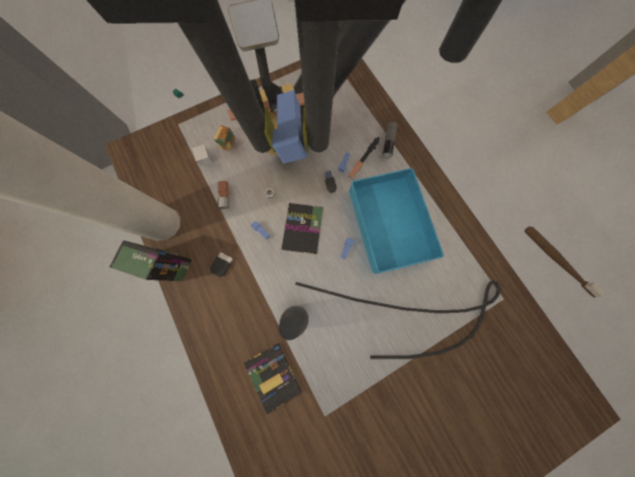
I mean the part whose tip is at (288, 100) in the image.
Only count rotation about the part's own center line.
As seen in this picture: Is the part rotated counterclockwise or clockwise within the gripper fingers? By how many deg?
Counterclockwise, 15°
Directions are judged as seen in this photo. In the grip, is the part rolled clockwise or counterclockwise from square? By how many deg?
Counterclockwise, 15°
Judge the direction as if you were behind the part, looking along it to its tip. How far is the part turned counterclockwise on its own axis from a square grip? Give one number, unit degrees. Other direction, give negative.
15
